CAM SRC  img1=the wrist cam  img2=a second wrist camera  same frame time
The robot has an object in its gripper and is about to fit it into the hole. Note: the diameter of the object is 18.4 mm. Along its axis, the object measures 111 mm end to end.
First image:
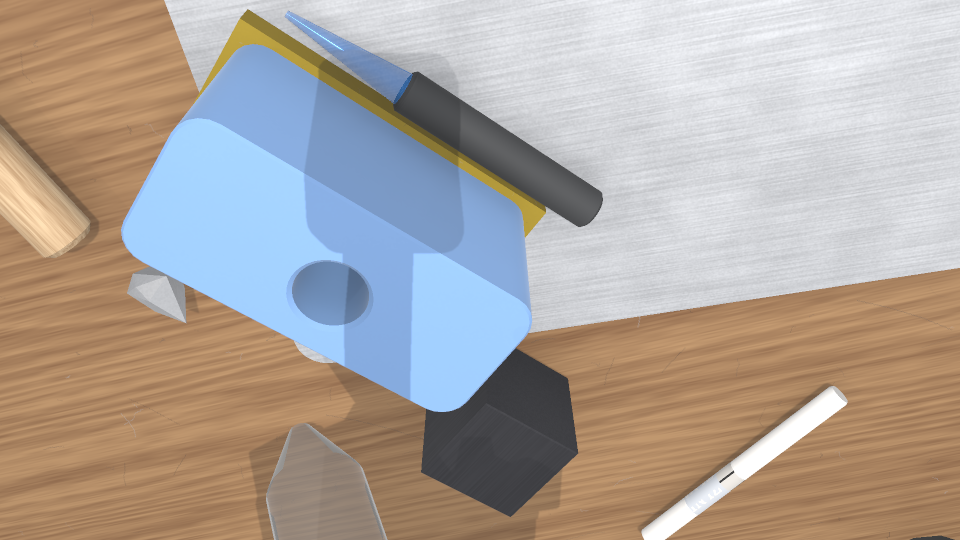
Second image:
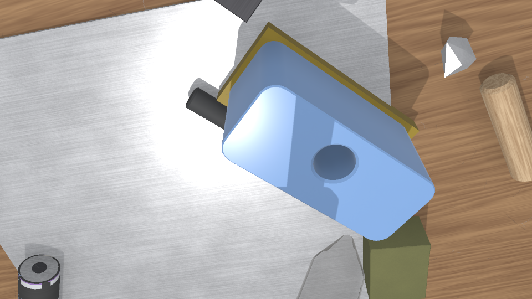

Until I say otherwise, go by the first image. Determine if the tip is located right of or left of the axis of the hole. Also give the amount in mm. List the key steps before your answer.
Tip at (300, 431), hole at (329, 297)
Gap along the axis ≈ 48.6 mm
Pushed straight in, it lands at (335, 296)
Its miss has a component of 5.5 px right
Scale that way ≈ 4.07 px/mm
Offset = 5.5 / 4.07 = 1.4 mm
Final answer: 1.4 mm right
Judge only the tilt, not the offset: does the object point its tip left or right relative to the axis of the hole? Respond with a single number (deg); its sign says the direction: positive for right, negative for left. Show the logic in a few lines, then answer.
Tip at (300, 431)
20 mm back along its center line: (320, 503)
If it were straight, that would be at (280, 508)
The difference has a component of 37.2 px right
At about 5.58 px/mm, that's 37.2 / 5.58 = 6.7 mm
Its tail end leans asin(6.7 / 20) = 20° that way, so its tip points left
Final answer: -20
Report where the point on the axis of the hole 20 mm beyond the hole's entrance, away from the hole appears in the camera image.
(316, 345)
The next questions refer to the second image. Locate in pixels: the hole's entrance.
(334, 164)
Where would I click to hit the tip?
(347, 239)
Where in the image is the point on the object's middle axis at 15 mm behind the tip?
(338, 268)
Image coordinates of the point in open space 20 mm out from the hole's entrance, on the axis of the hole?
(340, 191)
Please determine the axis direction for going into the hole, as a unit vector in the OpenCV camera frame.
[0.00, -0.53, 0.85]
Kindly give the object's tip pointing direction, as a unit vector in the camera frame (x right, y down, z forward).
[0.35, -0.50, 0.80]
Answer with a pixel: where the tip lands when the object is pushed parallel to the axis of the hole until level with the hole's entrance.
(331, 164)
